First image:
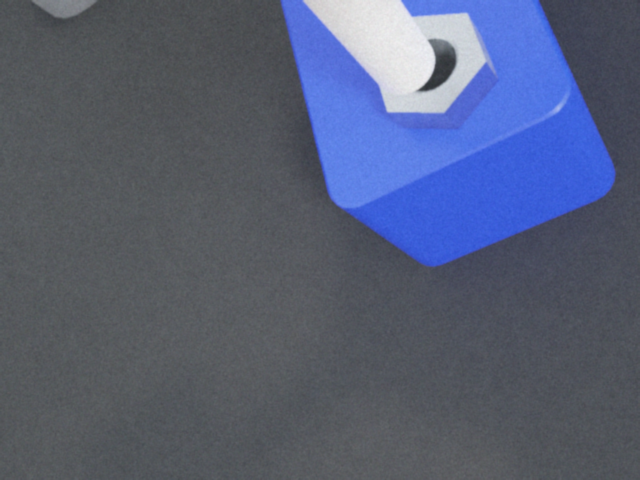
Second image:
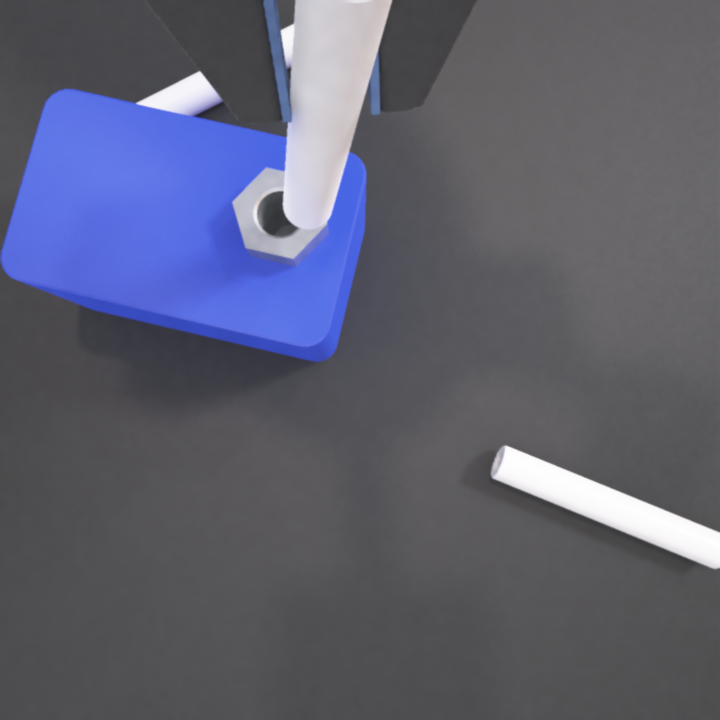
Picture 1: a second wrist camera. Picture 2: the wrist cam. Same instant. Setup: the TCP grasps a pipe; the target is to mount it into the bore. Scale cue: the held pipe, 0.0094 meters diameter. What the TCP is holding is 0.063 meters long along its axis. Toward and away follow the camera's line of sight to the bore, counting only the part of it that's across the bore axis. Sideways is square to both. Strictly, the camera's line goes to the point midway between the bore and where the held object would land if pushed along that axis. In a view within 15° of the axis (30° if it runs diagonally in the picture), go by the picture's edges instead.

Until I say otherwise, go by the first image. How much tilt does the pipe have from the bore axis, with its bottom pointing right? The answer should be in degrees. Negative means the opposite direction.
-1
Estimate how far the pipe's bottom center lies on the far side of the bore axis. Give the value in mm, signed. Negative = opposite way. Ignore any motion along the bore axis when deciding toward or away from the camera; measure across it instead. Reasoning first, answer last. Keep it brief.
The first image: bottom at (404,64), bore at (427,63)
The second image: bottom at (307,205), bore at (279,212)
Let g be the gap along the axis, d the offset away from the first image's camera, and s the offset to the right in the first image
s ≈ -2.9 mm
In the first image it looks 1.9 mm out along the axis: 0.62 g + 0.78 d + 0.01 s = 1.9
In the second image it looks 5.5 mm across the axis (right is positive): -0.94 d + 0.33 s = 5.5
Solving: g = 11.8 mm, d = -6.9 mm
So: -6.9
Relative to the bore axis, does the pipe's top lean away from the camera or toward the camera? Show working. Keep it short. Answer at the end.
Bottom at (404,64)
10 mm back along its center line: (381,35)
If it were straight, that would be at (375,30)
The difference has a component of 7.9 px toward the camera
At about 5.38 px/mm, that's 7.9 / 5.38 = 1.5 mm
Its top leans asin(1.5 / 10) = 9° that way, so its bottom points away from the camera
So: Toward
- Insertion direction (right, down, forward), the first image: [0.50, 0.30, 0.81]
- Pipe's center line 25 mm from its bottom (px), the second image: (318,145)
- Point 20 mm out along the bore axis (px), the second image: (265,176)
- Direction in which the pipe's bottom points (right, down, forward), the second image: [-0.15, 0.11, 0.98]
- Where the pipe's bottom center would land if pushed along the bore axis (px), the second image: (312,224)
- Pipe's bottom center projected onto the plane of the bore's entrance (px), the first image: (433,100)
